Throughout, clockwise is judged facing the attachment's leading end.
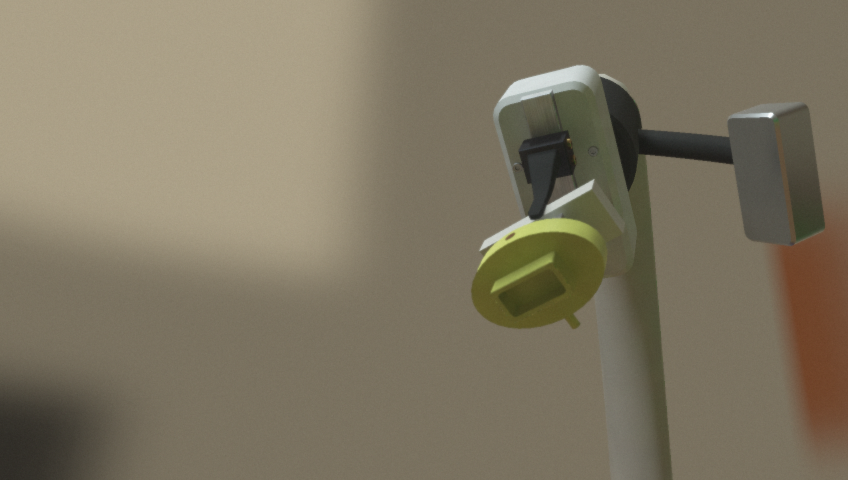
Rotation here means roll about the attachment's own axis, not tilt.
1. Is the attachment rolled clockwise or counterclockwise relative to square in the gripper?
counterclockwise
